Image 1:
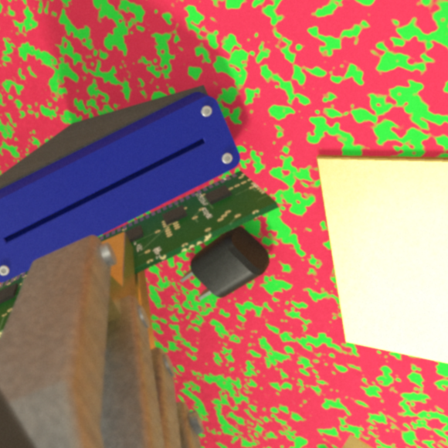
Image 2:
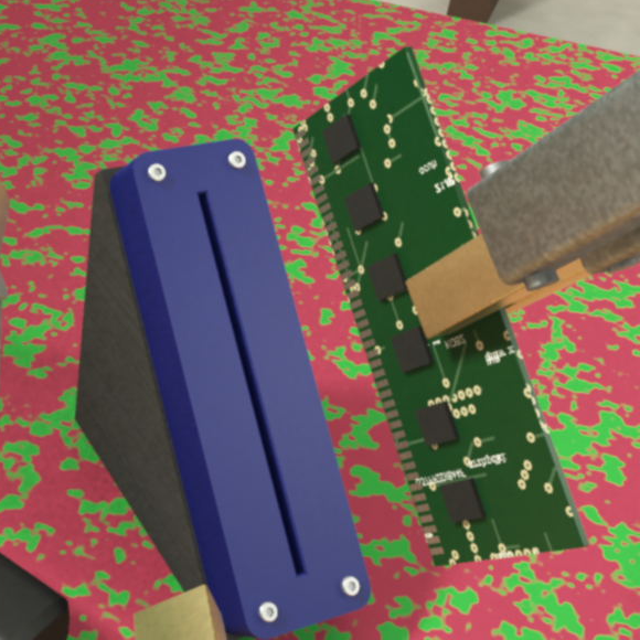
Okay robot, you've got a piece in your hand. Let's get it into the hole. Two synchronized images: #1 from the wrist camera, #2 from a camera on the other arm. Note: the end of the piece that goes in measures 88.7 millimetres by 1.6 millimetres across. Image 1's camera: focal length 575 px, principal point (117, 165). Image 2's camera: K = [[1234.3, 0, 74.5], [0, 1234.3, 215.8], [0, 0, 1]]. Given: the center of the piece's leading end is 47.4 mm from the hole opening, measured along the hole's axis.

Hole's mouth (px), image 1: (105, 190)
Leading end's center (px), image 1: (115, 231)
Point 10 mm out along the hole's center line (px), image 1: (108, 197)
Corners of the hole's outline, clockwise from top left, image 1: (7, 236), (199, 140), (201, 145), (10, 241)
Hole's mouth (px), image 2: (250, 378)
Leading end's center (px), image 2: (363, 337)
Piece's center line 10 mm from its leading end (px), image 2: (393, 324)
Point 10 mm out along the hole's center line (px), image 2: (271, 372)
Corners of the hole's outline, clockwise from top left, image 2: (200, 200), (208, 198), (303, 565), (295, 567)
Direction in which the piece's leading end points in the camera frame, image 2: [-0.38, 0.33, 0.87]
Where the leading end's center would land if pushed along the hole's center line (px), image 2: (252, 369)
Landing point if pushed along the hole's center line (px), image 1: (100, 190)
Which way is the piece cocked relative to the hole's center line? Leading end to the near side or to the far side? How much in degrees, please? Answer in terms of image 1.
4° to the far side
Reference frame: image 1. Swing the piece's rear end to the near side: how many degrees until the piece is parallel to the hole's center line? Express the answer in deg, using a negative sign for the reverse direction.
-4
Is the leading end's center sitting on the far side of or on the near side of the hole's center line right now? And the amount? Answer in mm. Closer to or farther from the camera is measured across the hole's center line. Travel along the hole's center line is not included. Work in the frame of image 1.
0.7 mm to the near side
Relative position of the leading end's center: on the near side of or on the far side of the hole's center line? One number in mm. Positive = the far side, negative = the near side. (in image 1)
-0.7
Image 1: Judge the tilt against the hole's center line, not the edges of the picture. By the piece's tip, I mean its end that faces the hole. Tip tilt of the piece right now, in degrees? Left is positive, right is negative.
-5°
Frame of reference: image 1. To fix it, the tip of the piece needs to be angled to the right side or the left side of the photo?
It needs to be angled to the left side.
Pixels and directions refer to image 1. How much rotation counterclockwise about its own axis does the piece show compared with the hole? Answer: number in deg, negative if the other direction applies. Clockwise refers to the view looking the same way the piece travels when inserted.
0
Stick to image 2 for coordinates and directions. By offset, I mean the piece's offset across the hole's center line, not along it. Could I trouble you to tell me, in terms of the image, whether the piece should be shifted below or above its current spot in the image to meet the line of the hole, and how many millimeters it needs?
Below, 1.8 mm
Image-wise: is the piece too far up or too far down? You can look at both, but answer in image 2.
Too far up
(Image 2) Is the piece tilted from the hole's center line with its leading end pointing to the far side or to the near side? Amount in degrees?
4° to the near side
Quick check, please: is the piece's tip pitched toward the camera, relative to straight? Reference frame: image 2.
Yes
